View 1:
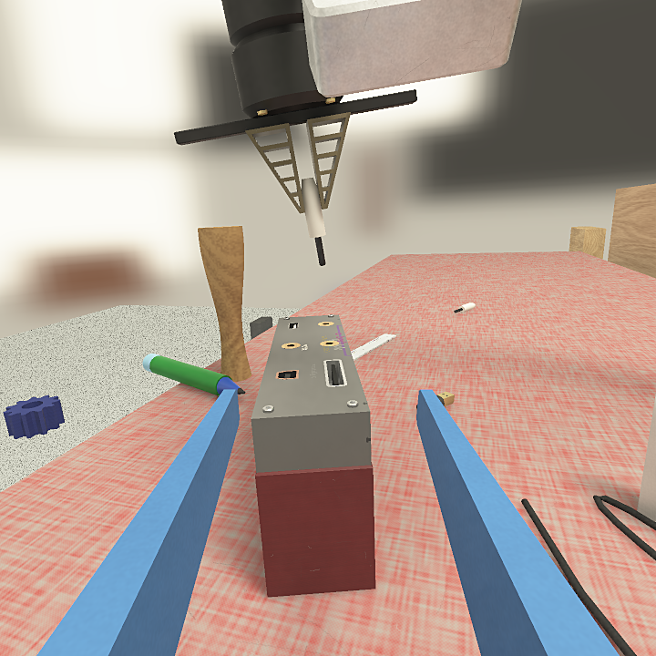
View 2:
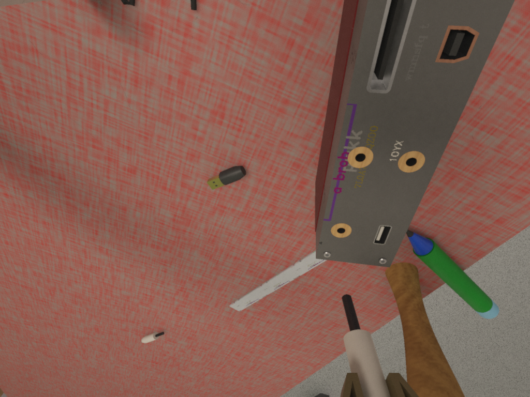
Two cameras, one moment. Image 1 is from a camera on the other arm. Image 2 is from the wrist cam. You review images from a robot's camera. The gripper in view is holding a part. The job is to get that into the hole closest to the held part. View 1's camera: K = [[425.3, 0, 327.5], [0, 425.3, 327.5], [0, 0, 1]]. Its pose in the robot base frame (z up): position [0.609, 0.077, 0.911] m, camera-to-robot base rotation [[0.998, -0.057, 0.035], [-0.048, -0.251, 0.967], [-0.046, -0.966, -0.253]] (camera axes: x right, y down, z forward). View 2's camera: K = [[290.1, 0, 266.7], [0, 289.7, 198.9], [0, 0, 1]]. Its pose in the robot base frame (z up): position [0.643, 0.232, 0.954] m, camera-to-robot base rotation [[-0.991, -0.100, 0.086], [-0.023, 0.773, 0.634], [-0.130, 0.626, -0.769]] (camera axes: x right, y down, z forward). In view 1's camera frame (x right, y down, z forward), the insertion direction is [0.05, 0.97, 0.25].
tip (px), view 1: [322, 265]
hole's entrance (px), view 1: [325, 323]
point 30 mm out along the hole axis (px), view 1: [323, 276]
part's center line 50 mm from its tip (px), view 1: [307, 180]
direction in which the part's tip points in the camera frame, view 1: [0.17, 0.92, 0.34]
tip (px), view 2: [346, 296]
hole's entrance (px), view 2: [341, 230]
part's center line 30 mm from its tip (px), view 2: [366, 371]
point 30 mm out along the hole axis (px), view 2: [345, 280]
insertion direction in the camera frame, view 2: [0.13, -0.63, 0.77]
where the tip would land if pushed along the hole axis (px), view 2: [340, 233]
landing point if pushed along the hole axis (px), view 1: [325, 323]

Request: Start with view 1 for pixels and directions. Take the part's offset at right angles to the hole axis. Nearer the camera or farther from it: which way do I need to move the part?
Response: Nearer the camera.

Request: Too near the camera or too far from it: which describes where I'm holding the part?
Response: Too far from it.

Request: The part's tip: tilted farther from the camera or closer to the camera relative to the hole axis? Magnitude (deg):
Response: farther, 5 degrees

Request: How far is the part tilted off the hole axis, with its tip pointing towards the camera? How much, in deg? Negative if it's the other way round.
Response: -5
